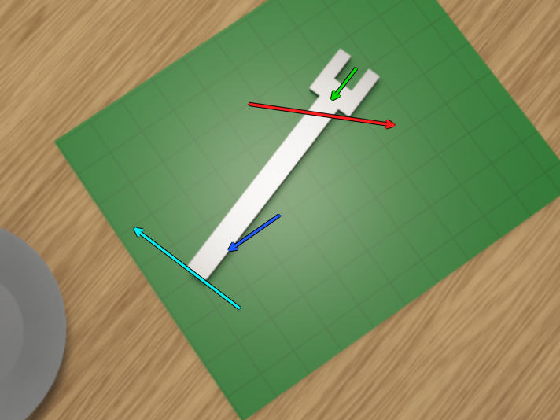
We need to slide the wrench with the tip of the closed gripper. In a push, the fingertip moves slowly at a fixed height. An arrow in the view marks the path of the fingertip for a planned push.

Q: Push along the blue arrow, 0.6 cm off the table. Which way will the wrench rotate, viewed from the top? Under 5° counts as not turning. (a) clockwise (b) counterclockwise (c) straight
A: c
